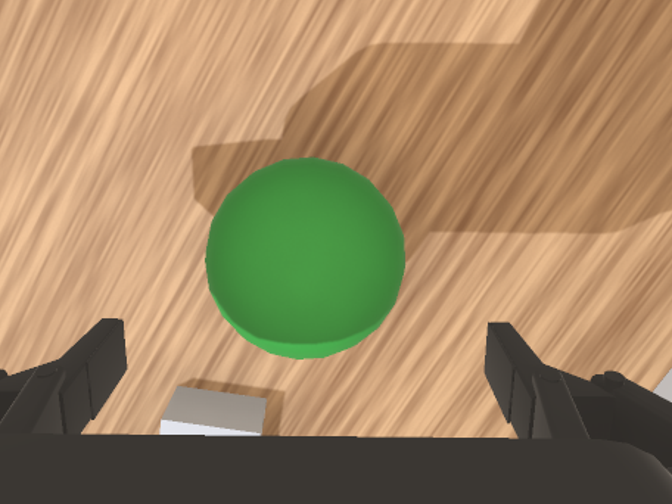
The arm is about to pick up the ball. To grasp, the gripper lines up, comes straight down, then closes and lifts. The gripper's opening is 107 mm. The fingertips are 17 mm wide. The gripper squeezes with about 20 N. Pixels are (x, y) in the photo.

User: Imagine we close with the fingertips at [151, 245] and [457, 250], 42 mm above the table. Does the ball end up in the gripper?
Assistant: Yes.
